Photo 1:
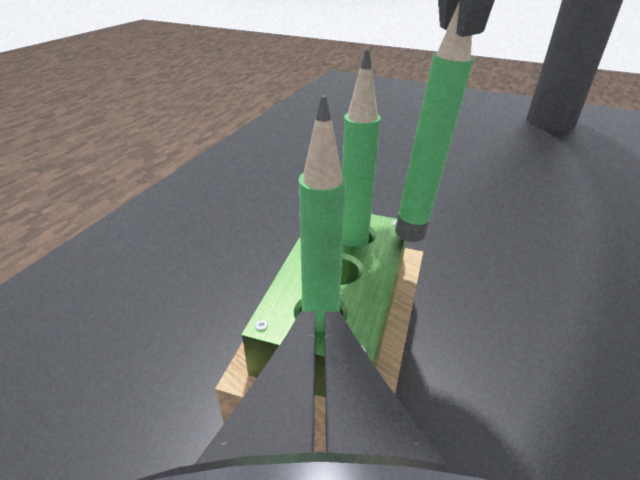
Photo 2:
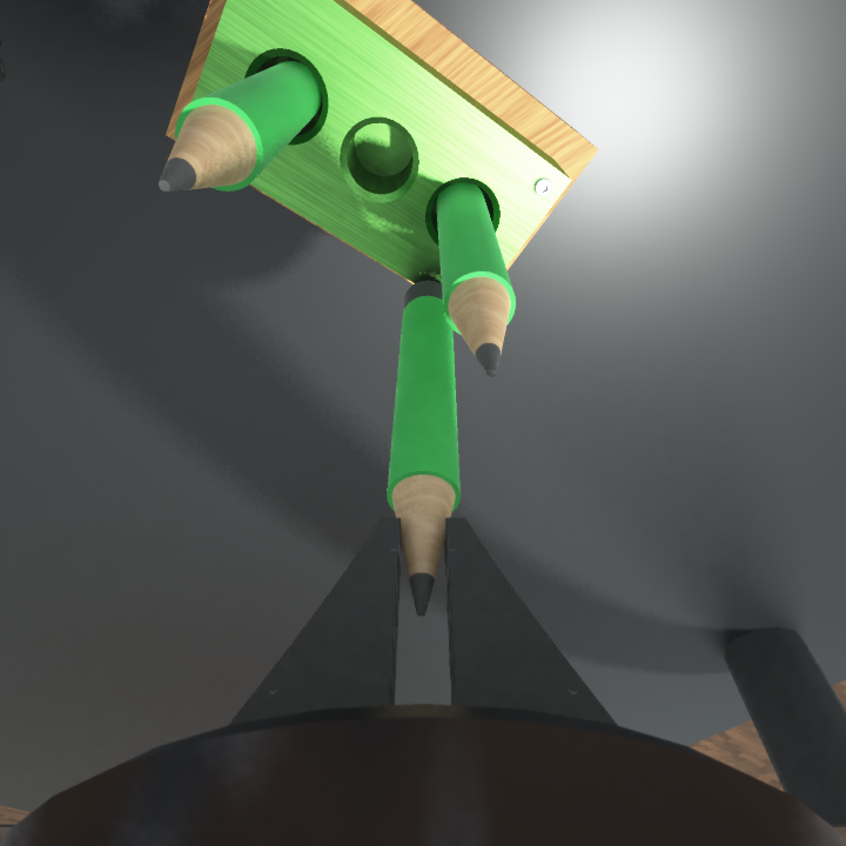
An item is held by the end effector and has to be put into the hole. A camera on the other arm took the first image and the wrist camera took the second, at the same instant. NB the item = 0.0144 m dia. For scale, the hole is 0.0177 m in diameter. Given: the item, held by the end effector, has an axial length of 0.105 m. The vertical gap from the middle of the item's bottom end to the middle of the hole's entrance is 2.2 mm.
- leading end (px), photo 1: (409, 234)
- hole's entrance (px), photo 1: (339, 268)
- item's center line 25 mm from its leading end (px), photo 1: (421, 188)
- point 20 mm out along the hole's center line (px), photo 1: (341, 230)
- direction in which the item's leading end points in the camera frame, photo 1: [-0.07, 0.80, 0.60]
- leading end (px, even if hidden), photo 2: (427, 300)
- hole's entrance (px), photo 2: (379, 161)
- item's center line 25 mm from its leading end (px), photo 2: (426, 345)
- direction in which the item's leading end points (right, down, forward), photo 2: [0.02, -0.65, 0.76]
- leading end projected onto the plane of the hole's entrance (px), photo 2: (427, 297)
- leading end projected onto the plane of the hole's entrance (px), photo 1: (409, 237)
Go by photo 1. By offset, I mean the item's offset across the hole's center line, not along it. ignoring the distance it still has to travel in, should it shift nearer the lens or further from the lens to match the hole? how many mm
nearer the lens, 28.1 mm
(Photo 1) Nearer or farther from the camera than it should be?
farther
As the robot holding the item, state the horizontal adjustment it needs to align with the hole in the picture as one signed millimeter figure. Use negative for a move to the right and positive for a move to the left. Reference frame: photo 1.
+29.7 mm
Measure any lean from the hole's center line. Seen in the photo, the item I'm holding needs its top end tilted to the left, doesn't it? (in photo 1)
Yes
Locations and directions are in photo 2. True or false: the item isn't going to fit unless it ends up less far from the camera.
True
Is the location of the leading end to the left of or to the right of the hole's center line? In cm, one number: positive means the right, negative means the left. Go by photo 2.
+1.65
